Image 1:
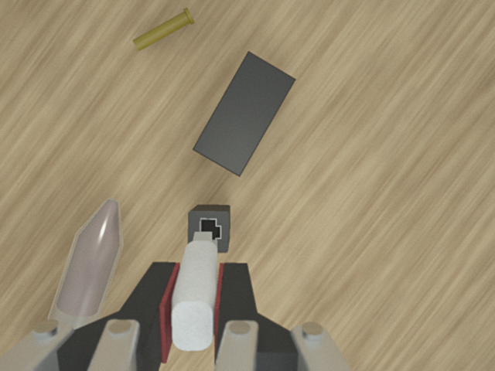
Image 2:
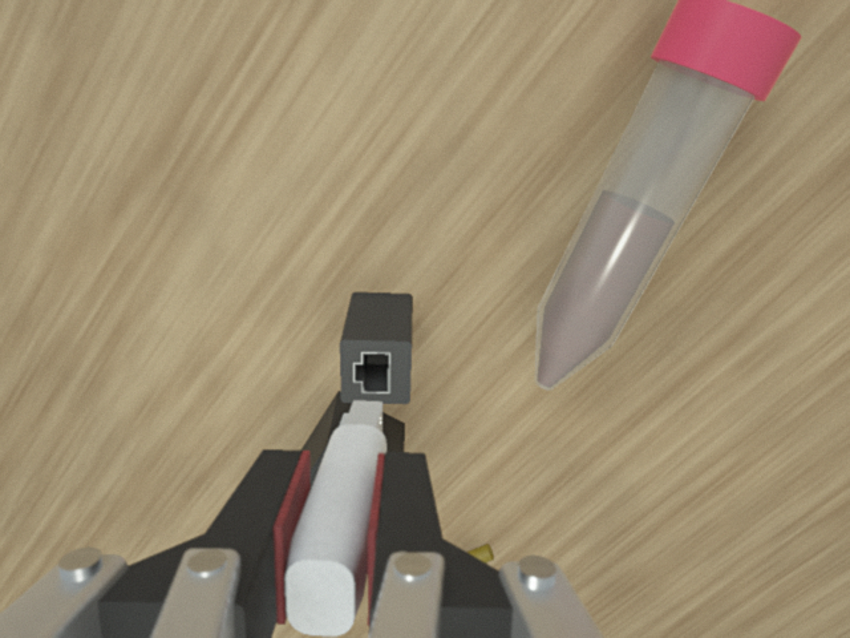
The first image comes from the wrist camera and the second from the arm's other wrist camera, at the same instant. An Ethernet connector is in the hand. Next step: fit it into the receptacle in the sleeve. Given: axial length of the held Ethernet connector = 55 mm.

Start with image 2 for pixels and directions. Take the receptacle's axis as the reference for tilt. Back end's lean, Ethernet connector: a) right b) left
b

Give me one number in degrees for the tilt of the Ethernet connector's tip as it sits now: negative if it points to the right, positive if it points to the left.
-4°

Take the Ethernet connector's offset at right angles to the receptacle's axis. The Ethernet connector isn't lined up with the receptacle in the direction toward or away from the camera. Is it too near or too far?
Too near

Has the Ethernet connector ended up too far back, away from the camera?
No

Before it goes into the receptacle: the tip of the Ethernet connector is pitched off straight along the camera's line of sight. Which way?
Away from the lens

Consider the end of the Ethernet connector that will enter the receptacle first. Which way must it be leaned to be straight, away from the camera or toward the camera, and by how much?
Toward the camera, 8°

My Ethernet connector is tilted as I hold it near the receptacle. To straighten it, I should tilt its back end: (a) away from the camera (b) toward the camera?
a
